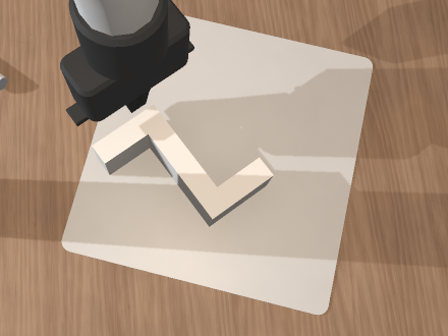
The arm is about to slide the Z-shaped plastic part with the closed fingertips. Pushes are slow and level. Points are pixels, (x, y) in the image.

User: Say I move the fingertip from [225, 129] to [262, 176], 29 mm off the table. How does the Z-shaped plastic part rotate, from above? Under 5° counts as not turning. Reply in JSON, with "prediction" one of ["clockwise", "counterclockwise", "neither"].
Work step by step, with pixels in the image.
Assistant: In the image, it goes mostly down.
The center of mass is at [181, 166]. Projected to the push's height, it's at [182, 162].
The push's line passes right of the center of mass.
Pushing down, right of the center of mass, turns it clockwise.
Answer: {"prediction": "clockwise"}
